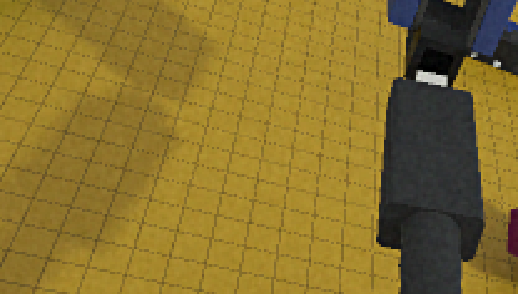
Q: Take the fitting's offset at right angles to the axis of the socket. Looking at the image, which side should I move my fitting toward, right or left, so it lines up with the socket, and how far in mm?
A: Right, 1 mm
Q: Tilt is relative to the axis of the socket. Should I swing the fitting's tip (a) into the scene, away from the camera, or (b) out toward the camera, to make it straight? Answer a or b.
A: b
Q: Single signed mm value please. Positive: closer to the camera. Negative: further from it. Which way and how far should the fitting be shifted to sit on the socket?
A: 3
